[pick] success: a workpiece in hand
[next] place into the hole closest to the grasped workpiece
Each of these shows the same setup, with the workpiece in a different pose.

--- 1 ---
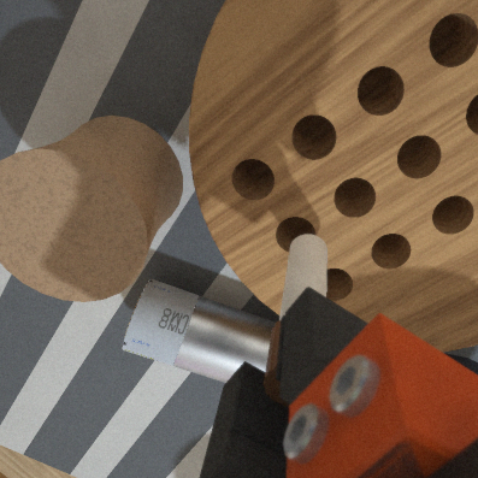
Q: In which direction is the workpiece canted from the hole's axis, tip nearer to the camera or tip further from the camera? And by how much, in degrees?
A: 6° nearer
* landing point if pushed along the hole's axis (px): (308, 238)
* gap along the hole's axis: 7 mm

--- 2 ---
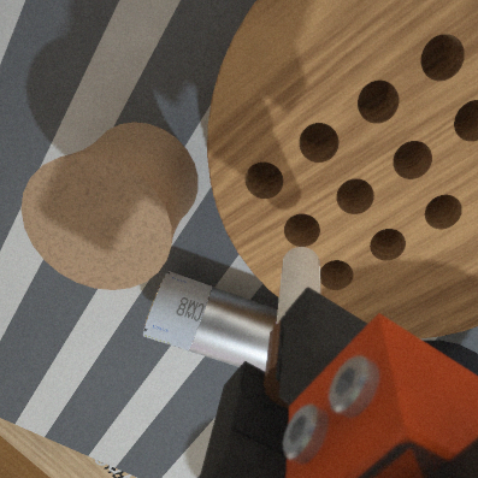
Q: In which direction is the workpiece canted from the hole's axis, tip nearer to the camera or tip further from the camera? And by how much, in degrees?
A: 0°
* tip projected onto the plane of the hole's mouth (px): (302, 230)
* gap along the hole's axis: 22 mm

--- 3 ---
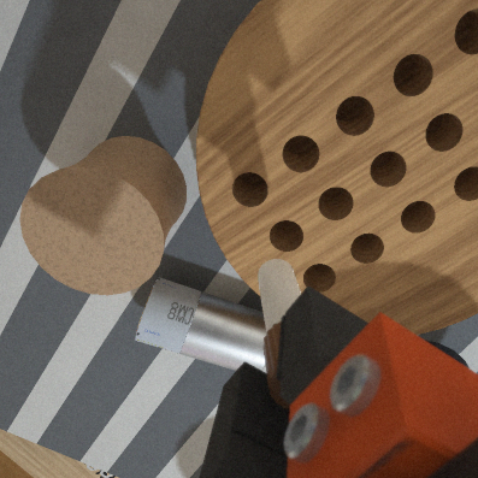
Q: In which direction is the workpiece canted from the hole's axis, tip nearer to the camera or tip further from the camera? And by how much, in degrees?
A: 4° further
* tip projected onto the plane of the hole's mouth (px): (277, 232)
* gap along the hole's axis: 30 mm
